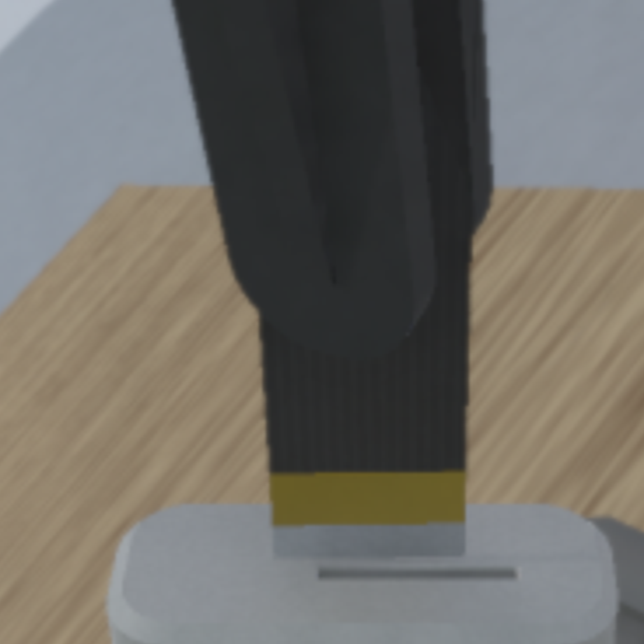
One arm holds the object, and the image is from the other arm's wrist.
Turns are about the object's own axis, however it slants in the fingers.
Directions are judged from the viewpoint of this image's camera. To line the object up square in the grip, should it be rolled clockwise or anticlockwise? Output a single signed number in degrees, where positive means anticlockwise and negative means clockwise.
-26
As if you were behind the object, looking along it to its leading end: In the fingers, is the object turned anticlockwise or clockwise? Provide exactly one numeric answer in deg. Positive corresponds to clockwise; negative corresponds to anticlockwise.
-26
